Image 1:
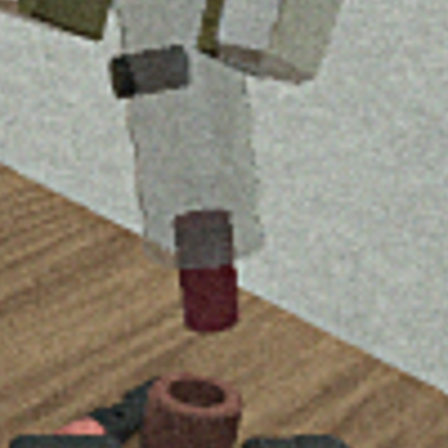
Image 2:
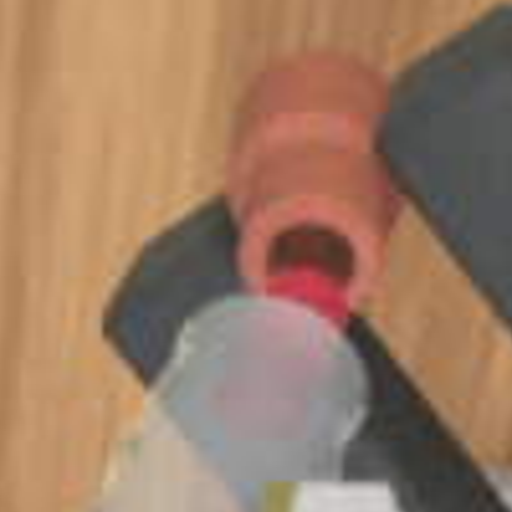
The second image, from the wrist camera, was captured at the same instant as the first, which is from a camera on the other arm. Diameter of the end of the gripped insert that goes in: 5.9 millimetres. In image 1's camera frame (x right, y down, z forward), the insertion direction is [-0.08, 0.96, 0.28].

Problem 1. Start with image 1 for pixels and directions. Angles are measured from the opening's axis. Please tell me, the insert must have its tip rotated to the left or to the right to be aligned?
To the left.
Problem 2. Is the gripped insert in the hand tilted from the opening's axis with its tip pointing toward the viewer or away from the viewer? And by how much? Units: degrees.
0 deg
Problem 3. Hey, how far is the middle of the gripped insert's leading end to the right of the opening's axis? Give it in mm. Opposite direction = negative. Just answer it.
0.4
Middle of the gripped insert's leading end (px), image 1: (212, 322)
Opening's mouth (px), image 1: (197, 392)
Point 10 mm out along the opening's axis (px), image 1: (211, 306)
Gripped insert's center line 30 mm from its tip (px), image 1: (180, 38)
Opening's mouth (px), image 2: (310, 263)
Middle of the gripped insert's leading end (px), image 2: (305, 303)
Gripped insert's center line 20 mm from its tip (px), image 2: (216, 492)
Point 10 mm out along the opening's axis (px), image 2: (305, 336)
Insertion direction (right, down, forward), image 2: [0.04, -0.43, 0.90]
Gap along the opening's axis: 7.8 mm
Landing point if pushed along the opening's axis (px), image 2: (309, 248)
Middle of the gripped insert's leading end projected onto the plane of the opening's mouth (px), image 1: (201, 388)
